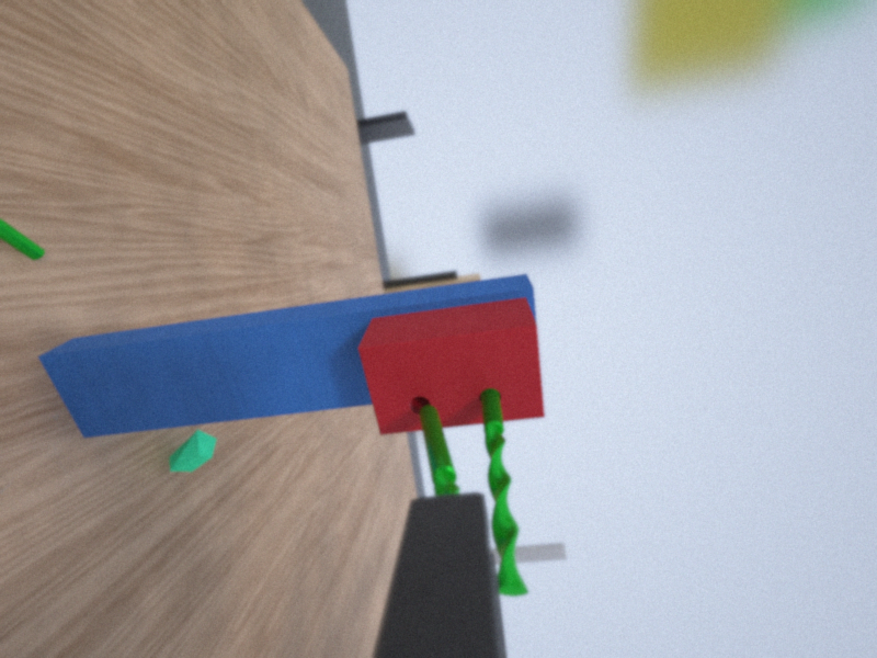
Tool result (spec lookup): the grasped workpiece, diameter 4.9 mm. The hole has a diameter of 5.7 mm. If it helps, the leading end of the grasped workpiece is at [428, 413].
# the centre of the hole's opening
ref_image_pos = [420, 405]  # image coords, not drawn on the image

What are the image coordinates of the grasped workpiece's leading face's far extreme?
[427, 420]
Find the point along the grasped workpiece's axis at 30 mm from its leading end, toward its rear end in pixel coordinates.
[442, 471]
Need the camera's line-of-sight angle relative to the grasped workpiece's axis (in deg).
23°
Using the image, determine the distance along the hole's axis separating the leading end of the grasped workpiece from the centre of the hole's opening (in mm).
3.5 mm
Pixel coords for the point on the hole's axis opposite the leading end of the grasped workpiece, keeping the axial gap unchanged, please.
[419, 413]
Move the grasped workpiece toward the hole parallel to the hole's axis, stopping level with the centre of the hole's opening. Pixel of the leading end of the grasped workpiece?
[429, 405]
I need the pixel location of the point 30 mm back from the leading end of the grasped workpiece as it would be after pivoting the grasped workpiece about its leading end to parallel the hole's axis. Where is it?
[418, 499]
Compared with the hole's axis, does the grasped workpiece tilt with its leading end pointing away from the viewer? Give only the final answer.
Yes
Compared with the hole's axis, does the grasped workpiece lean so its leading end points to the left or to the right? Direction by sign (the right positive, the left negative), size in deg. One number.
-8
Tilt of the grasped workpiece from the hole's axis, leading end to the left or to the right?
Left
